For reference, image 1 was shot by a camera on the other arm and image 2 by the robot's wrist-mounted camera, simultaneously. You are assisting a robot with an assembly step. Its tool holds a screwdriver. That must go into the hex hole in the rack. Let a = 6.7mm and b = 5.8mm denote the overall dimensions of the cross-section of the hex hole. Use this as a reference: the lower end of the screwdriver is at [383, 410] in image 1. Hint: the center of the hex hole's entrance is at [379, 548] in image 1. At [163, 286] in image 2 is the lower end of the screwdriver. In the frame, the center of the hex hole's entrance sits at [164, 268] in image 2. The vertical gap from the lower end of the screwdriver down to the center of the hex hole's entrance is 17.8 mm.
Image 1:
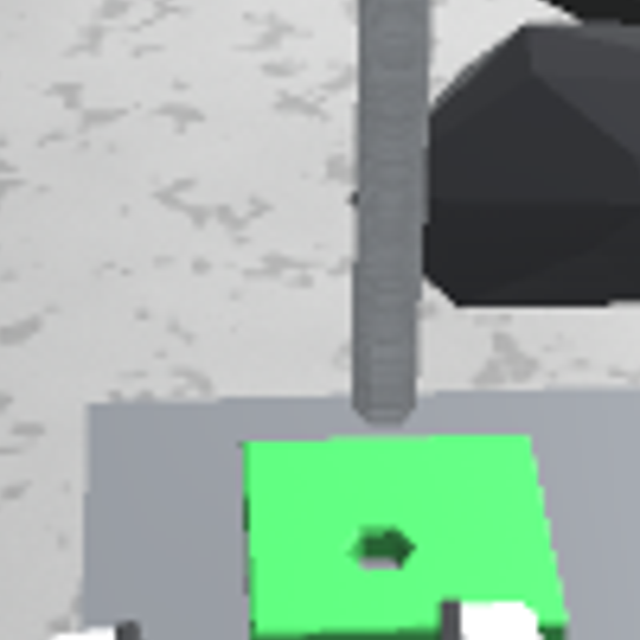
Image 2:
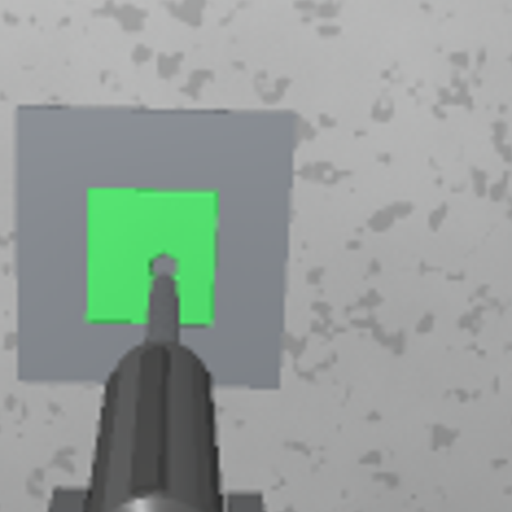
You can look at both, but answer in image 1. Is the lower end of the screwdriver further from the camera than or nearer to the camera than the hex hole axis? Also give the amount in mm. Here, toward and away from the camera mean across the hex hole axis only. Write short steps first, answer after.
Image 1: tip at [383, 410], hex hole at [379, 548]
Image 2: tip at [163, 286], hex hole at [164, 268]
Let g be the gap along the axis, d the offset away from image 1's camera, and s the offset to the right in image 1
s ≈ 0.0 mm
In image 1 it looks 13.3 mm out along the axis: 0.75 g + 0.67 d = 13.3
In image 2 it looks 0.0 mm across the axis (right is positive): -1.0 d + 0.1 s = 0.0
Solving: g = 17.7 mm, d = 0.0 mm
Final answer: 0.0 mm
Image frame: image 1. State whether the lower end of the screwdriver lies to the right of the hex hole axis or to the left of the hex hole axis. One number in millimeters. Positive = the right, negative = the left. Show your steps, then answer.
Tip at [383, 410], hex hole at [379, 548]
Gap along the axis ≈ 17.8 mm
Pushed straight in, it lands at [379, 548]
Its miss has a component of 0.0 px to the left
Scale that way ≈ 9.87 px/mm
Offset = 0.0 / 9.87 = 0.0 mm
Final answer: 0.0
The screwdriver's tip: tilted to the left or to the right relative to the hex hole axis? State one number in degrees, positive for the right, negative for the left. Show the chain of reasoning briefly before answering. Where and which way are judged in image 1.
Tip at [383, 410]
30 mm back along its center line: [391, 146]
If it were straight, that would be at [391, 146]
The difference has a component of 0.0 px to the left
At about 11.21 px/mm, that's 0.0 / 11.21 = 0.0 mm
Its rear end leans asin(0.0 / 30) = 0° that way
Final answer: 0
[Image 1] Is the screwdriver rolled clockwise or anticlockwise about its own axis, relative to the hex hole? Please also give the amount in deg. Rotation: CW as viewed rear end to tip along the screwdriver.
Can't tell exactly from this view: probably between 13° clockwise and 23° anticlockwise. A closer look or another angle would help.
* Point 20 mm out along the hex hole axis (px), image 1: [384, 392]
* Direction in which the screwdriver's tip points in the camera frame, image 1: [-0.01, 0.81, 0.59]
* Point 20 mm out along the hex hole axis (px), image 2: [163, 288]
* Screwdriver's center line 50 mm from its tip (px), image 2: [162, 347]
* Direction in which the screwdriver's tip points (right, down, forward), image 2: [0.02, -0.34, 0.94]
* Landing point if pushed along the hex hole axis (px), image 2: [164, 268]
